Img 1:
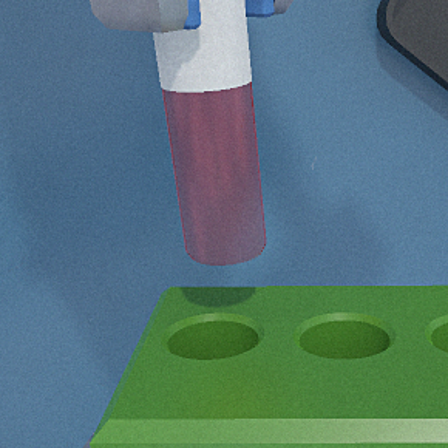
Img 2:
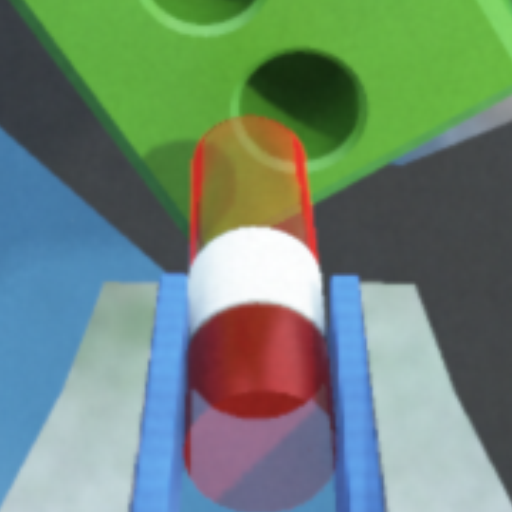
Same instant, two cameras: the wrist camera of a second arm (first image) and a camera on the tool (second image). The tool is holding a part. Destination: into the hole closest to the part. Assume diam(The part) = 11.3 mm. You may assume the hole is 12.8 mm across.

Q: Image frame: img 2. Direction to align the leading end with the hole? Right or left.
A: right
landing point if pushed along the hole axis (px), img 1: [232, 320]

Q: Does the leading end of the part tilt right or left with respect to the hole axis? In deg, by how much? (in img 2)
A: left, 1.7 deg

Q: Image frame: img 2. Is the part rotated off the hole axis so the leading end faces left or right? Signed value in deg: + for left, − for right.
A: 1.7
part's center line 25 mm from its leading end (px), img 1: [204, 63]
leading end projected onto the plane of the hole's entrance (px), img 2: [249, 117]
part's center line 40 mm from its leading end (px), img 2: [259, 408]
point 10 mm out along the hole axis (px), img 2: [301, 152]
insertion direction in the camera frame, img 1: [0.01, 0.87, 0.49]
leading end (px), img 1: [226, 251]
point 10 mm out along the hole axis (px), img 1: [206, 269]

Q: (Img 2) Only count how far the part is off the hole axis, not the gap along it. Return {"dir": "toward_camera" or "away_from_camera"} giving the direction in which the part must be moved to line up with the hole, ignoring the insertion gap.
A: {"dir": "toward_camera"}
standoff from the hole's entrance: 10.6 mm
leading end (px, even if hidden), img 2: [248, 162]
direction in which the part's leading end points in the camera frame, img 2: [-0.03, -0.47, 0.88]
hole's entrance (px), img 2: [299, 111]
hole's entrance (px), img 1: [212, 335]

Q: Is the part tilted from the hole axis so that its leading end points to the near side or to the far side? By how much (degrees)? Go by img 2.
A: near side, 1.5 deg

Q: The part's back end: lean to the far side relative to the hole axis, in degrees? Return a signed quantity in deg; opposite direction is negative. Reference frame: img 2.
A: 1.5
